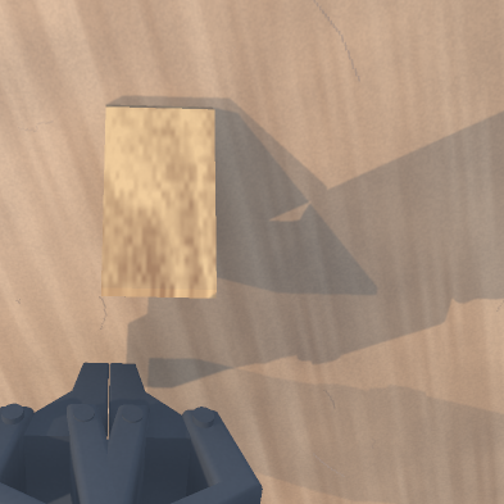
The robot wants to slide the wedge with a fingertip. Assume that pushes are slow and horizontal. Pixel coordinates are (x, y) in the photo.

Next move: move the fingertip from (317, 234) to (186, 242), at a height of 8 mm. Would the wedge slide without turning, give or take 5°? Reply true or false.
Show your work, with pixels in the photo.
In the photo, it goes mostly left.
The center of mass is at (156, 211).
The push's line passes below the center of mass.
Pushing left, below the center of mass, turns it clockwise.
Answer: false
